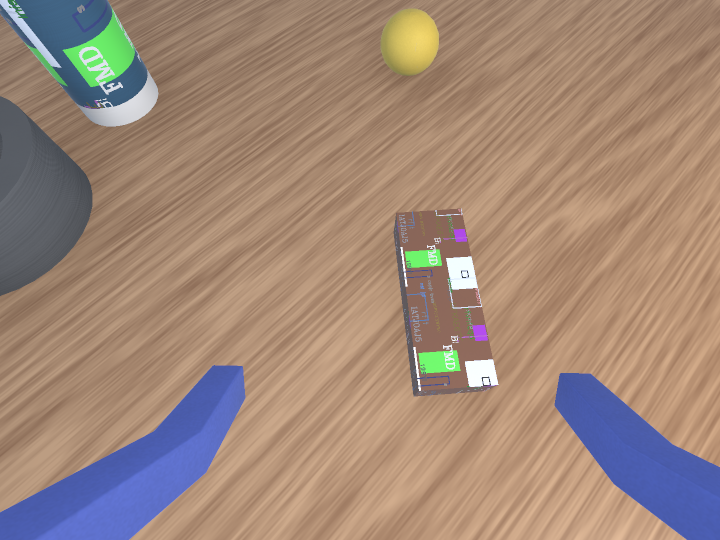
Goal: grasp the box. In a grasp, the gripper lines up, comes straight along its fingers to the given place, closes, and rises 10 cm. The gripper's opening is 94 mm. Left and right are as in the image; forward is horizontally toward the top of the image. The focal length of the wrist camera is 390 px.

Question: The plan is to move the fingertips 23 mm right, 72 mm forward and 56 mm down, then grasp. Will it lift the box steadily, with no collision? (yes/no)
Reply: yes

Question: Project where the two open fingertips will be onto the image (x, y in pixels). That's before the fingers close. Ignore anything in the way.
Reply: (336, 252) and (522, 255)

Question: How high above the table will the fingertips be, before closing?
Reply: 21 mm
